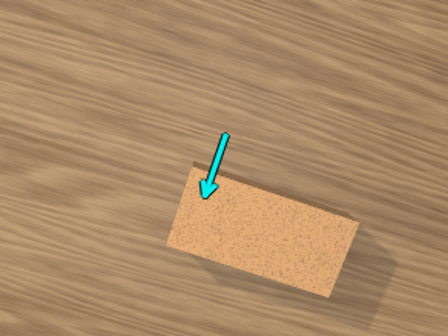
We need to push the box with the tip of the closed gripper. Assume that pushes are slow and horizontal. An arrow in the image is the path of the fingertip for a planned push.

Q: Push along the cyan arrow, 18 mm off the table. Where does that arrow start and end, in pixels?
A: From [225, 135] to [204, 195]

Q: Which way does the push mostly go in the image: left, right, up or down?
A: down

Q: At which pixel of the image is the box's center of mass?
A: [260, 228]

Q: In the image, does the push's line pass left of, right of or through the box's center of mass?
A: Left of it

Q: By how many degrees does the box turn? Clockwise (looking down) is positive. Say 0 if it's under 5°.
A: -21
